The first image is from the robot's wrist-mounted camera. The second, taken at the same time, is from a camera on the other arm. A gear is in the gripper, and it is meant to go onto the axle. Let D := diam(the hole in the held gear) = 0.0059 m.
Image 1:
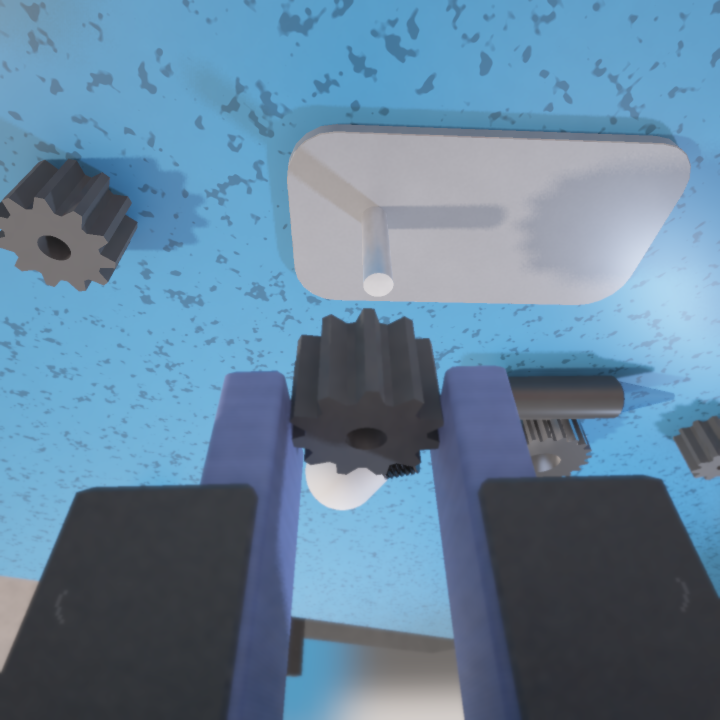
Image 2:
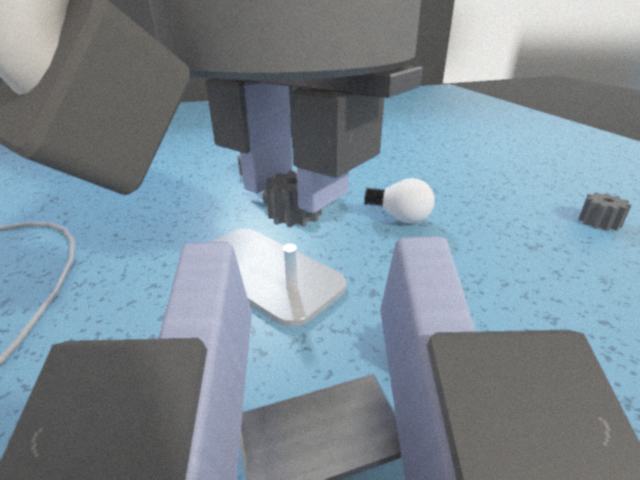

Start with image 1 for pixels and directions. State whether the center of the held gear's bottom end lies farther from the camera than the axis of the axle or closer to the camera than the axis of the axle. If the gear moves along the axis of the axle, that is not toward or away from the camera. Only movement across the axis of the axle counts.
farther
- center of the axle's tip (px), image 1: (378,285)
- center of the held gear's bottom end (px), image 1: (363,359)
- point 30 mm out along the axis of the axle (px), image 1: (387,424)
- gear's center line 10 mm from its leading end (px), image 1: (365,410)
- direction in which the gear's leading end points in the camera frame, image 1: [-0.02, -0.75, 0.66]
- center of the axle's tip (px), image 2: (289,247)
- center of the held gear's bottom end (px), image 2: (294,214)
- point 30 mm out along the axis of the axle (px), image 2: (285,184)
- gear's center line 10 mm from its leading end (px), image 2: (293,192)
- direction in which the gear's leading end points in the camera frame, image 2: [0.03, 0.86, 0.51]
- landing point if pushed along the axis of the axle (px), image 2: (296,248)
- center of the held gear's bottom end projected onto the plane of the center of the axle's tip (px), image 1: (362,290)
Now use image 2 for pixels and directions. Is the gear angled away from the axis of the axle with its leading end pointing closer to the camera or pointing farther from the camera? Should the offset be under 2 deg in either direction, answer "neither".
neither
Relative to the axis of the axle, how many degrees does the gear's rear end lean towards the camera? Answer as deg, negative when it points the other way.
0
